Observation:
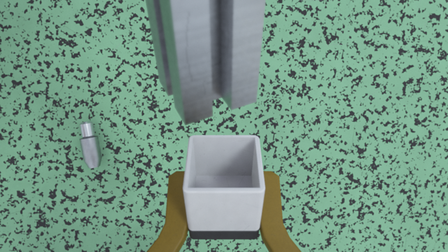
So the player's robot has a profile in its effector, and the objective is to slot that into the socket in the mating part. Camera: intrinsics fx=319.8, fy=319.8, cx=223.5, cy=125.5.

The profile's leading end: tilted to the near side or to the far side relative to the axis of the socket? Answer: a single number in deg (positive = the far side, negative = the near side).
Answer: 2

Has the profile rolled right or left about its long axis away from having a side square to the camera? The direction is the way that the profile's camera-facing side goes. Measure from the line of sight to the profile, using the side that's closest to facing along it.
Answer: right

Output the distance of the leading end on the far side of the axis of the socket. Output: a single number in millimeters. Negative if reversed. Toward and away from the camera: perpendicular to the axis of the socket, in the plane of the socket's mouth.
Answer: 4.6

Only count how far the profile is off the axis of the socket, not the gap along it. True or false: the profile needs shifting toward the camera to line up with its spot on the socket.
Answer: True

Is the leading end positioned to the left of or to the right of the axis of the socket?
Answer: left

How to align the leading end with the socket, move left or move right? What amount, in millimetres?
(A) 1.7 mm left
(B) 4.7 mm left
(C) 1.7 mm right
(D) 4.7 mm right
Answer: D

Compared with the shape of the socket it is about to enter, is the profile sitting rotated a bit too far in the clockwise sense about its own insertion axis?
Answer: No

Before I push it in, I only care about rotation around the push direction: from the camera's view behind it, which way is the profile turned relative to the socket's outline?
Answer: Counterclockwise
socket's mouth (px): (224, 160)
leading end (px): (206, 91)
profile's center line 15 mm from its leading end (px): (203, 41)
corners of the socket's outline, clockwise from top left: (192, 137), (255, 137), (260, 187), (187, 187)
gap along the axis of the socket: 23.4 mm
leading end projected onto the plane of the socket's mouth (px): (208, 150)
